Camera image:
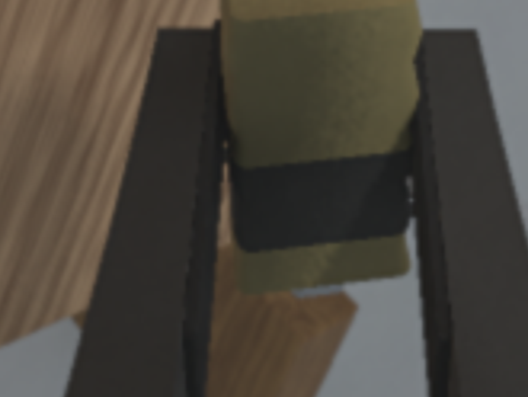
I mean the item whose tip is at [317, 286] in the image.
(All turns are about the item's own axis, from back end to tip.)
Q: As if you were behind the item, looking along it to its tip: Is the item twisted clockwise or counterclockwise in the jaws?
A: counterclockwise
